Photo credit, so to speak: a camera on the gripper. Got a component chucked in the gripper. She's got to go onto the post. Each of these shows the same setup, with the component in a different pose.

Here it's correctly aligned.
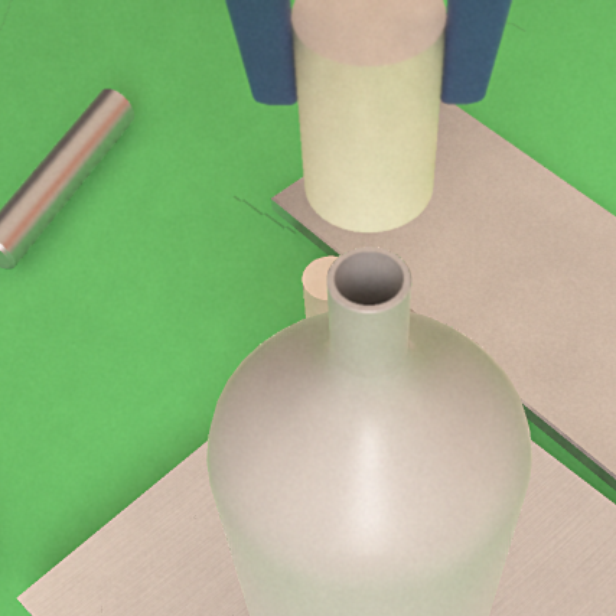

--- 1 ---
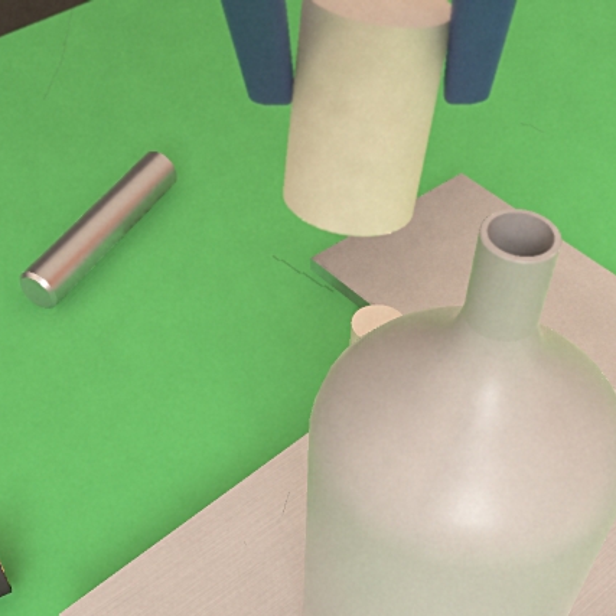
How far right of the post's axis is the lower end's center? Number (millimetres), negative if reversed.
-21.2

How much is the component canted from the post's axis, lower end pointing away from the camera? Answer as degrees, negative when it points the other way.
-10

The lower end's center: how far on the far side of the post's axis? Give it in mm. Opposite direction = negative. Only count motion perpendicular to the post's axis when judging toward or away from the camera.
-16.6

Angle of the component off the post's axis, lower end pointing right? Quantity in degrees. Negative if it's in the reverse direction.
-3
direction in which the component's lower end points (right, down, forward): [-0.15, 0.69, 0.71]
